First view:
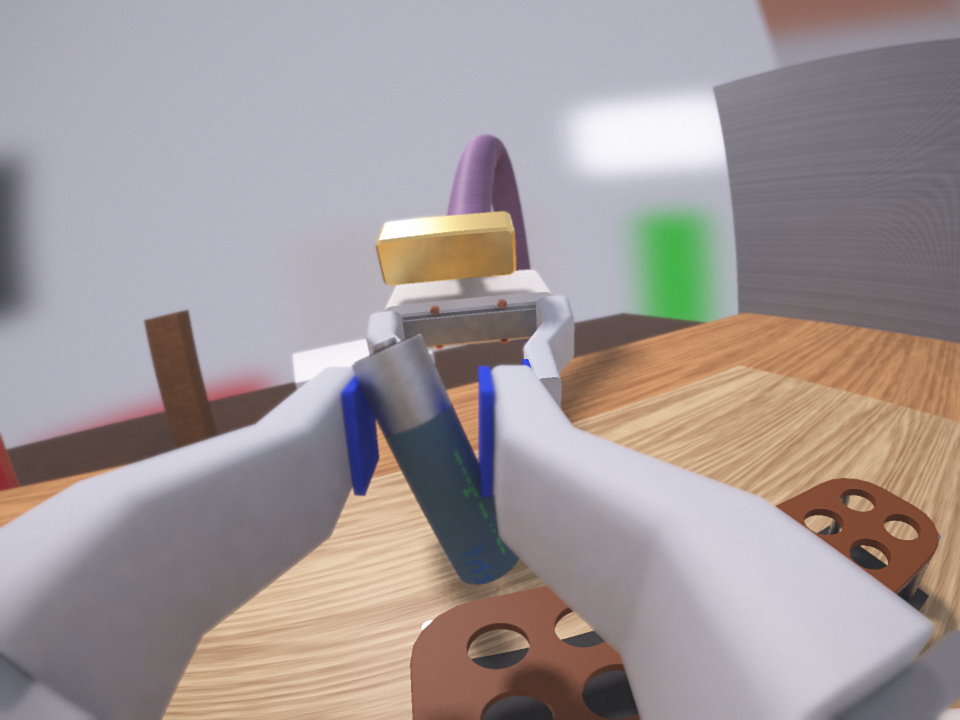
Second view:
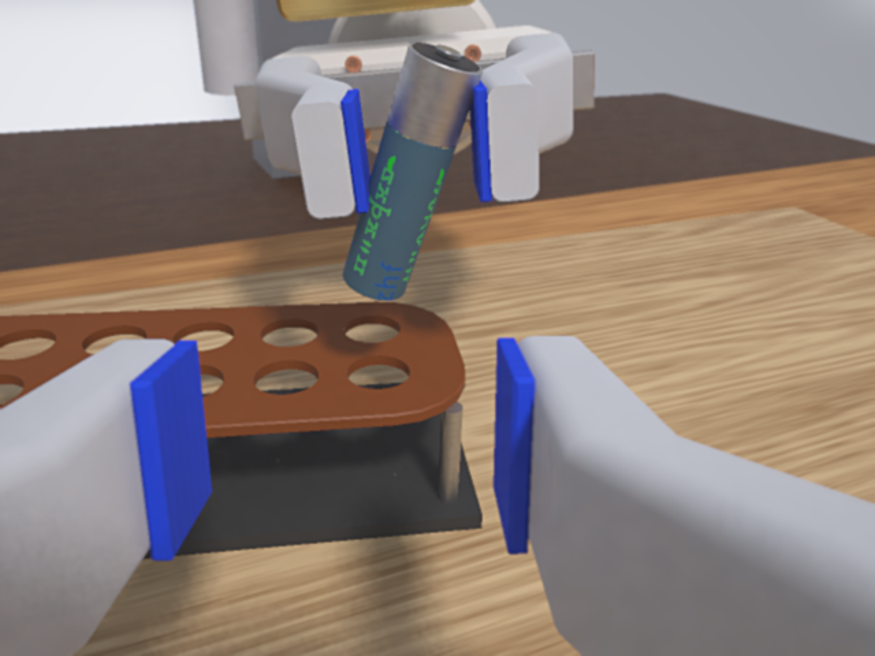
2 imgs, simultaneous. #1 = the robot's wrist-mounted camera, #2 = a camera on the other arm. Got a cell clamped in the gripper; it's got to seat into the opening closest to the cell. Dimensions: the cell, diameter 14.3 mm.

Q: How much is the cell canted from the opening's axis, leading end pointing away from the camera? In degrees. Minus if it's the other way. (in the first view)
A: -7

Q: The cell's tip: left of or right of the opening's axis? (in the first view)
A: Right

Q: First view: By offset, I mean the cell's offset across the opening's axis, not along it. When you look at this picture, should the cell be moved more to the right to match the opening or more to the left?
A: left

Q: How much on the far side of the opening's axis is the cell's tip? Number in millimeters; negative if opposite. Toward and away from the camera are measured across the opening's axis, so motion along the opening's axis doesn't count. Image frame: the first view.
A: 3.1

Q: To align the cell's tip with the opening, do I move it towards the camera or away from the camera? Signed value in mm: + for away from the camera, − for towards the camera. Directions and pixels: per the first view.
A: -3.1

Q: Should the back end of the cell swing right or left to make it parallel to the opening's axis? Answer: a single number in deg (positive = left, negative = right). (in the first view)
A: -16
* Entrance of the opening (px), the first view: (498, 645)
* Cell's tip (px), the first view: (489, 563)
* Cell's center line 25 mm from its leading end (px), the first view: (440, 466)
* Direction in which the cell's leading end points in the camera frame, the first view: [0.39, 0.91, 0.12]
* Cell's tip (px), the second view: (373, 283)
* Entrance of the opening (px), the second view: (378, 371)
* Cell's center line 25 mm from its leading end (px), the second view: (406, 180)
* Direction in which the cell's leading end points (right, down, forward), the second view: [-0.31, 0.79, 0.53]
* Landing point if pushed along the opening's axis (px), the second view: (374, 378)
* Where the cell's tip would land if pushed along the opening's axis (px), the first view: (500, 635)

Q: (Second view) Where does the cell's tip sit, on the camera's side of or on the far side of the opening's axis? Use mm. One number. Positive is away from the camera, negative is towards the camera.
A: -3.1

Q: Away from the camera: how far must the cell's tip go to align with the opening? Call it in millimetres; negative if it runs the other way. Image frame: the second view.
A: 3.1
